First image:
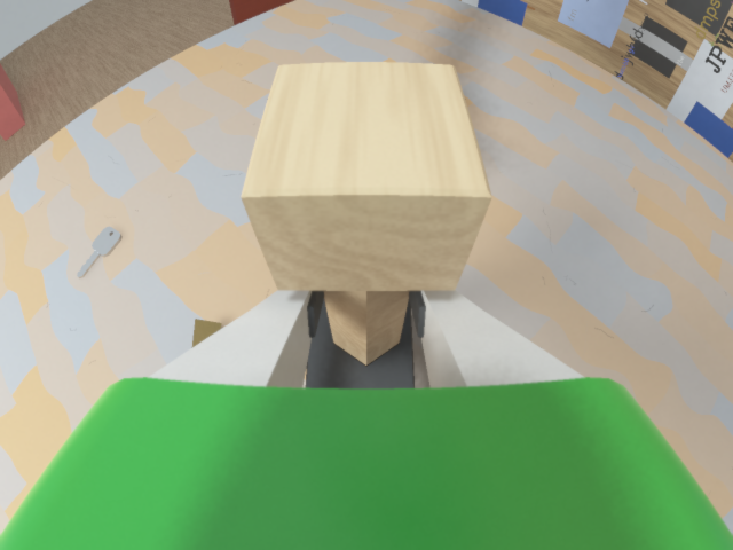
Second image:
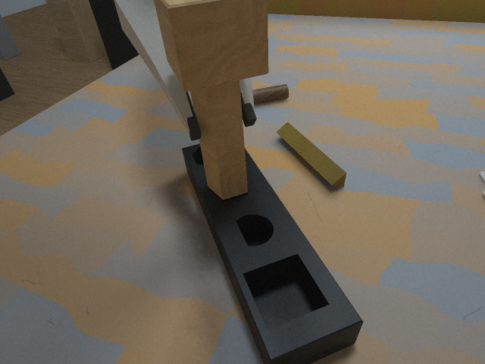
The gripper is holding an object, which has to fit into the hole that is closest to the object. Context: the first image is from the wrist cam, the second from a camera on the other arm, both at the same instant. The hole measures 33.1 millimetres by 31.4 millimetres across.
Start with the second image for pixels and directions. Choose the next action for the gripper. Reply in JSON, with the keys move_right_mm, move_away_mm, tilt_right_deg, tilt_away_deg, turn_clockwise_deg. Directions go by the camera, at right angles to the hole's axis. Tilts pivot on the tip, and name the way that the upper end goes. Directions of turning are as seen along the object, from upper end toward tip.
{"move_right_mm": 0.0, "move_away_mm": 0.0, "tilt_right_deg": 0, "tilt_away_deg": 0, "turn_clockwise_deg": 0}
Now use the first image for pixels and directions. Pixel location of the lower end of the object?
(366, 332)
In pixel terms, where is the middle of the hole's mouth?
(366, 334)
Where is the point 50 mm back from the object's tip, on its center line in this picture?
(366, 287)
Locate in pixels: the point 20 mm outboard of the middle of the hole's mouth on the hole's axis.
(366, 318)
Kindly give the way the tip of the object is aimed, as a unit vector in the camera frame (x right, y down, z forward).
[0.00, 0.49, 0.87]
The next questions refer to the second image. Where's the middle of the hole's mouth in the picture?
(229, 186)
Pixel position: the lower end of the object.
(229, 185)
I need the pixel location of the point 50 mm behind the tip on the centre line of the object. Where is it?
(222, 130)
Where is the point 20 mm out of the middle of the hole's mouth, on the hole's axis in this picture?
(227, 166)
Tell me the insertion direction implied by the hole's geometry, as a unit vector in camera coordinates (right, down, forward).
[0.07, 0.74, 0.67]
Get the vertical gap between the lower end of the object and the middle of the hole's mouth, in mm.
2 mm
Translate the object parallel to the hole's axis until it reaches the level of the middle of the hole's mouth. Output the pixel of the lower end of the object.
(229, 186)
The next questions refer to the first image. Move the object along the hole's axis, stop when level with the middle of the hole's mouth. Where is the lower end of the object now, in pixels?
(366, 334)
